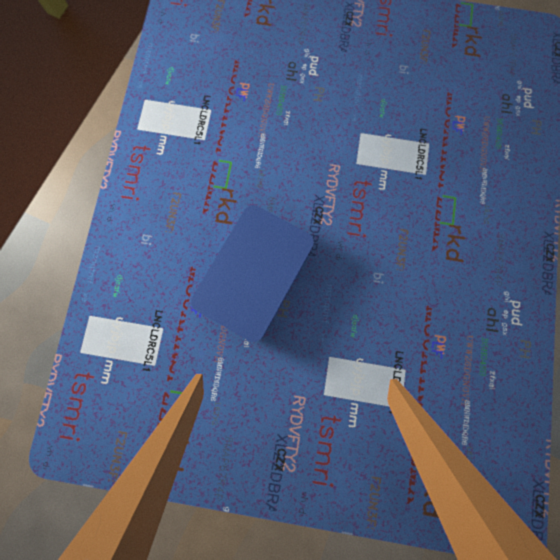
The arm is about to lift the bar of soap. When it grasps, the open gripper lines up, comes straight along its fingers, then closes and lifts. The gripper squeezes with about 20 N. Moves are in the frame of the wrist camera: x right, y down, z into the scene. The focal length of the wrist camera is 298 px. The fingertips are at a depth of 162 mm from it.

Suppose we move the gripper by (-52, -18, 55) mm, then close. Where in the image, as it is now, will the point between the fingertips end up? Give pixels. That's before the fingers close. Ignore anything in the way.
(221, 334)

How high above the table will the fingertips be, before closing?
11 mm

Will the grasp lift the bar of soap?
No

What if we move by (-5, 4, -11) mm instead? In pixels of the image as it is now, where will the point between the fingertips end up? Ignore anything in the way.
(288, 401)

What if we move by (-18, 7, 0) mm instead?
(262, 398)

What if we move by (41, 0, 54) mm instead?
(347, 360)

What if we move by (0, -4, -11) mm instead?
(297, 385)

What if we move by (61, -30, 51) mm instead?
(377, 319)

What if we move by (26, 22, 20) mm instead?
(336, 410)
